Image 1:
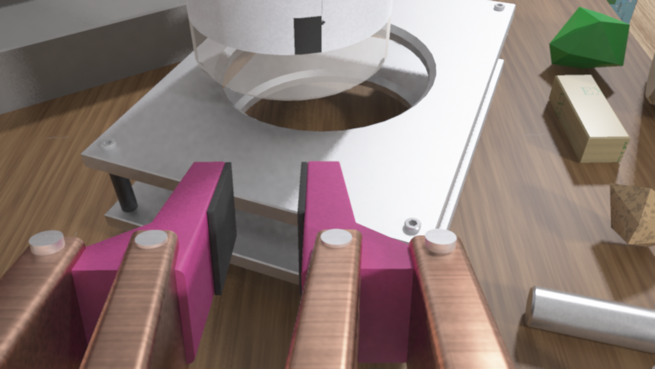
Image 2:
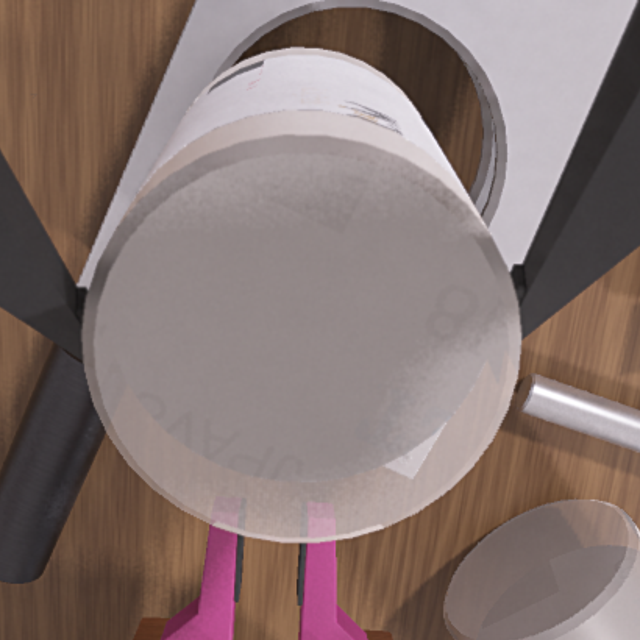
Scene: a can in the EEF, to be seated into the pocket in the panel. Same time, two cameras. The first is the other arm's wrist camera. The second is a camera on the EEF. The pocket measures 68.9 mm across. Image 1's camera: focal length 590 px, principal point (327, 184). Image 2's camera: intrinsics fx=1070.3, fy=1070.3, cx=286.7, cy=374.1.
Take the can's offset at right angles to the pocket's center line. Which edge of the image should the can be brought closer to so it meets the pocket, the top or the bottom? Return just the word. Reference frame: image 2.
top
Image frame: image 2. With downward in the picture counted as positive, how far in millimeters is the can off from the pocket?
+3 mm
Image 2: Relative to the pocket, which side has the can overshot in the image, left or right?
Left
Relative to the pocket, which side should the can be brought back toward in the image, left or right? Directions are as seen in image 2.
Right
